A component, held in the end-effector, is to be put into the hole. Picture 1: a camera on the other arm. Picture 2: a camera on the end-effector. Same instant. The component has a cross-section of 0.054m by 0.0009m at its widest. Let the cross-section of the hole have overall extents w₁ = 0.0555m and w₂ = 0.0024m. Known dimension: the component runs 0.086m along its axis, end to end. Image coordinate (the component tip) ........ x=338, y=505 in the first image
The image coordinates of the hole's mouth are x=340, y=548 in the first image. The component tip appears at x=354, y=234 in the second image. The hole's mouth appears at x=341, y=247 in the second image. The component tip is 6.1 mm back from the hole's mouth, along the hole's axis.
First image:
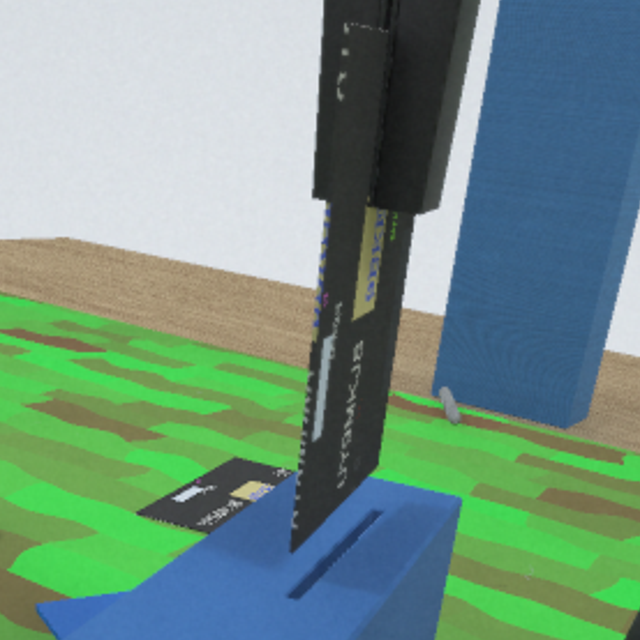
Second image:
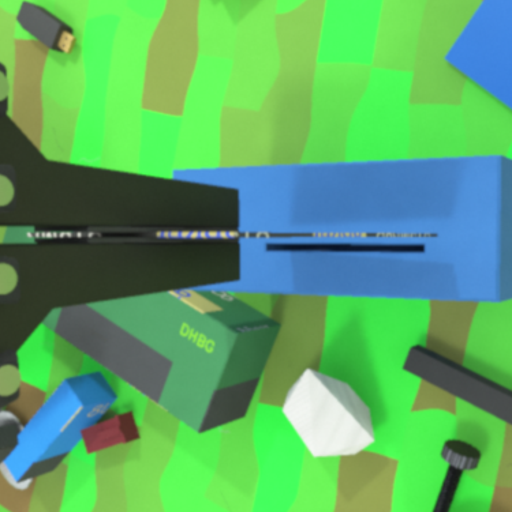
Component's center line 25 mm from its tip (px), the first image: x=353, y=390
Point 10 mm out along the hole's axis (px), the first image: x=346, y=502
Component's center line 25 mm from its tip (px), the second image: x=306, y=234
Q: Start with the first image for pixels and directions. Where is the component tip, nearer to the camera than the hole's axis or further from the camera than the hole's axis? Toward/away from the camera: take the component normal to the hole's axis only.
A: Further
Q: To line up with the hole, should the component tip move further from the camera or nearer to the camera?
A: Nearer
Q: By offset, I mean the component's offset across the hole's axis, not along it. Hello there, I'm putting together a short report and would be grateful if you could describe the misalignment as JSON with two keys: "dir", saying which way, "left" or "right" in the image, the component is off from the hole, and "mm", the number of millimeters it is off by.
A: {"dir": "left", "mm": 1.6}
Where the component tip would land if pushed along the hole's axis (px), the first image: x=334, y=532
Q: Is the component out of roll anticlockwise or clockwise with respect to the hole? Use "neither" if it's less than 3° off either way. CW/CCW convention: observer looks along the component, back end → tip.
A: neither
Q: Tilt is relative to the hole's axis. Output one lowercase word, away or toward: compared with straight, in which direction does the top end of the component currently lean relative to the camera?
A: toward
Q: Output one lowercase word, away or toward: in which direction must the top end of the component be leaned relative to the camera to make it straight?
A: away
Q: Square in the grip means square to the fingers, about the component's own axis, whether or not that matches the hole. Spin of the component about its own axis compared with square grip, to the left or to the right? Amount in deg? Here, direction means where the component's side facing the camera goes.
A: 0.0°
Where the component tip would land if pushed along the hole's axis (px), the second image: x=363, y=235
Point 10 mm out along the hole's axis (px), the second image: x=324, y=248
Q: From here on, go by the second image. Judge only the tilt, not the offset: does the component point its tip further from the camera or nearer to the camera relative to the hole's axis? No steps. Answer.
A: Nearer
